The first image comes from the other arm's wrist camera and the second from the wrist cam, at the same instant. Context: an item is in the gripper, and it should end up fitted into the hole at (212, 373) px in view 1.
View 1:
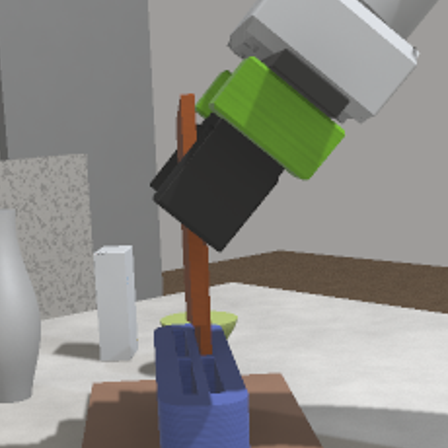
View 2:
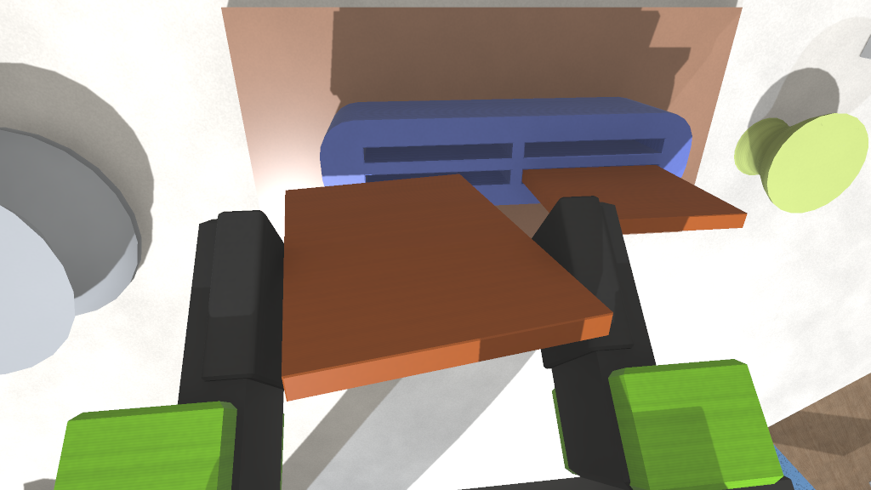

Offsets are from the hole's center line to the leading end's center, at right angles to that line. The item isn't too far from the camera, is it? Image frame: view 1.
No, it isn't.
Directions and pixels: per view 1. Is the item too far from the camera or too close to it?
Too close to the camera, by 20.0 mm.
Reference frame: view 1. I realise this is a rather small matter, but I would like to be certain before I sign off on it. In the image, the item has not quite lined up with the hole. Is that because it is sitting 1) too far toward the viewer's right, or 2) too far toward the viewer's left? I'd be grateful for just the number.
2
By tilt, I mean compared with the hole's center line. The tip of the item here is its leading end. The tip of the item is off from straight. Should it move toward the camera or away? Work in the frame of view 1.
away
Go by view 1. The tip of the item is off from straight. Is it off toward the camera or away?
toward
